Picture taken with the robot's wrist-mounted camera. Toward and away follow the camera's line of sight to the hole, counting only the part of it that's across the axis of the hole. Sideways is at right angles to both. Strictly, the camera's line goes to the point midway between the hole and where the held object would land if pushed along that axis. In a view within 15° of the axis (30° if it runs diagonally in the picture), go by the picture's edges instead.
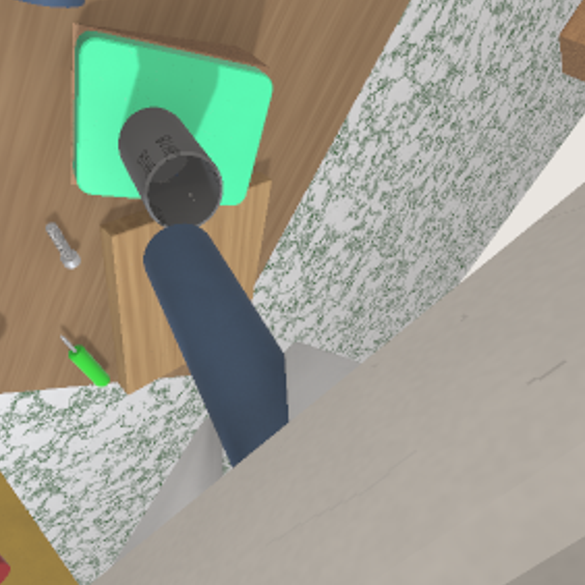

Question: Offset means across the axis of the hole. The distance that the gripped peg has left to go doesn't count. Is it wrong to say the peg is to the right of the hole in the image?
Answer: Yes
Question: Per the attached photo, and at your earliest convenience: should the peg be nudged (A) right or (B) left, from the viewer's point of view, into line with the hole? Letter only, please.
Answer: A
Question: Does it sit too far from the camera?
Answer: Yes.
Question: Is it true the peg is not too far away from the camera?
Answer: No
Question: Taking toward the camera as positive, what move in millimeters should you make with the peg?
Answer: 5 mm
